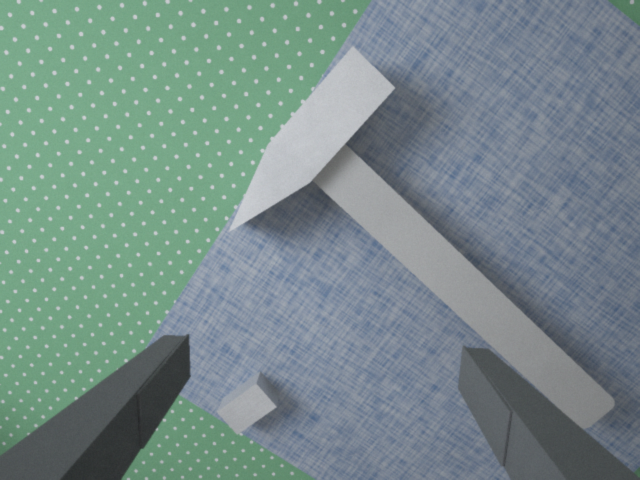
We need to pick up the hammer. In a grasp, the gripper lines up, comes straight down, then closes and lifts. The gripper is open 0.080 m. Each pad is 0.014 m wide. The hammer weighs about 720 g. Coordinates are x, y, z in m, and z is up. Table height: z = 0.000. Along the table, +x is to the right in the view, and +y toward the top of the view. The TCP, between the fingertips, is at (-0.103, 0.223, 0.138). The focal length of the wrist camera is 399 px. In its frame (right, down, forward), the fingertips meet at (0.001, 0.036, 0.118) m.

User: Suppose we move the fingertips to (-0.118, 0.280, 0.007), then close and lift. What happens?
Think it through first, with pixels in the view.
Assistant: Open fingertips: (235, 160) and (370, 164)
Their height above the table: 0.007 m
Way in: a finger hits the hammer at (372, 177).
Answer: A finger hits the hammer on the way in.
